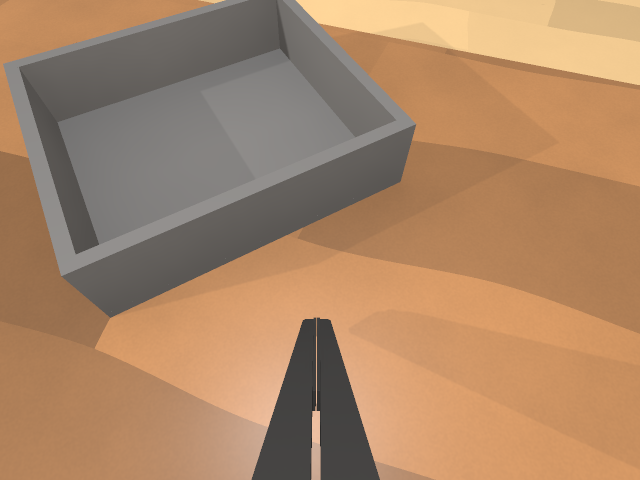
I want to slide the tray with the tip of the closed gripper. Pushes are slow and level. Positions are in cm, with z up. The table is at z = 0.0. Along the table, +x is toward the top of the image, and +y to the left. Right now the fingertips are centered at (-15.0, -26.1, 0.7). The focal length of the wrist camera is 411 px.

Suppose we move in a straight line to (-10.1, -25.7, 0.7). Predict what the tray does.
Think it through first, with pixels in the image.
The push goes from (316, 326) to (304, 175).
In the image, it goes mostly up.
The center of mass is at (211, 134).
The push's line passes right of the center of mass.
Pushing up, right of the center of mass, turns it counterclockwise.
Answer: It slides, and turns counterclockwise by about 10° (seen from above).
